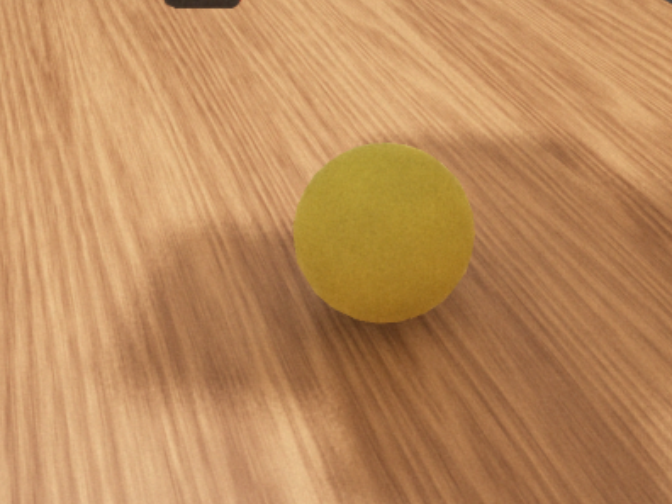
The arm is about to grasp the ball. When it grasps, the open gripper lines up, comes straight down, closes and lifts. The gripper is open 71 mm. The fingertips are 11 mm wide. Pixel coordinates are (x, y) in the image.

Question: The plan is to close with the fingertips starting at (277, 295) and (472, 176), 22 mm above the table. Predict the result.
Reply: It's held firmly, and lifts cleanly.
